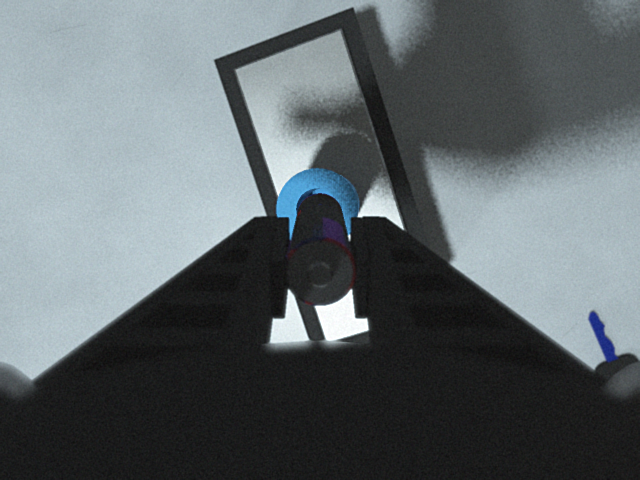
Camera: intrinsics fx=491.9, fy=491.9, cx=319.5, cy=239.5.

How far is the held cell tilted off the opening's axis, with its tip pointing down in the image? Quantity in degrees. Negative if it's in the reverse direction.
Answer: -7.6
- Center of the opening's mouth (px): [317, 209]
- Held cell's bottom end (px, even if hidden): [319, 215]
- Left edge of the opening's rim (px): [296, 209]
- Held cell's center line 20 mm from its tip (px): [319, 235]
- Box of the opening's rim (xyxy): [296, 188, 337, 230]
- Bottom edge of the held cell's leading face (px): [319, 236]
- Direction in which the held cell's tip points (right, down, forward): [0.00, -0.24, 0.97]
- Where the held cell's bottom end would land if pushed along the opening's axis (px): [331, 208]
